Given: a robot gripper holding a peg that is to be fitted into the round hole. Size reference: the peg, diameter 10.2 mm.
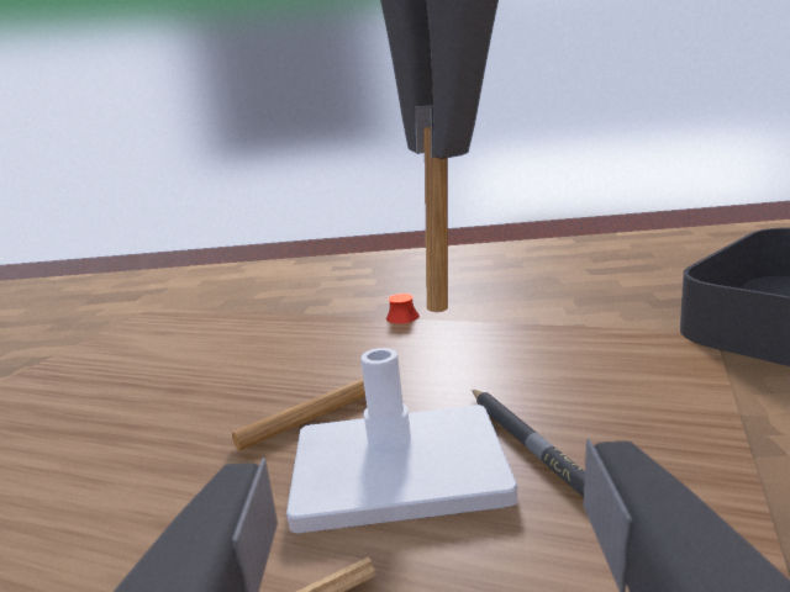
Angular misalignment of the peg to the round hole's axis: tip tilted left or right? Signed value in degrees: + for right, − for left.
-3.7
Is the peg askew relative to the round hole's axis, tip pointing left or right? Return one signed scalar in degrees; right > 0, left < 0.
-3.7
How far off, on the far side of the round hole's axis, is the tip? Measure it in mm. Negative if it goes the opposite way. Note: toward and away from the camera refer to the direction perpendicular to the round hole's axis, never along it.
23.8
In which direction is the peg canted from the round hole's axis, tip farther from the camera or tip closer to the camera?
Farther
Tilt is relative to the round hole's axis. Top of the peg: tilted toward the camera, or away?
Toward
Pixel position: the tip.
(437, 307)
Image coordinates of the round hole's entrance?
(379, 355)
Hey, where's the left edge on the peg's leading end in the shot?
(426, 308)
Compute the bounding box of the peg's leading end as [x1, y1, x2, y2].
[426, 303, 447, 312]
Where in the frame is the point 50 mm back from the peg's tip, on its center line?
(436, 205)
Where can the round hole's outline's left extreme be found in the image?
(366, 356)
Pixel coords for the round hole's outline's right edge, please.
(391, 354)
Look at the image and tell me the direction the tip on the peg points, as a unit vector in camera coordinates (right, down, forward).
[0.04, 0.91, 0.42]
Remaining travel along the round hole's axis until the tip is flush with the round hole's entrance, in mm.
10.9 mm
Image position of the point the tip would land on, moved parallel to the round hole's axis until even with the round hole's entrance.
(438, 328)
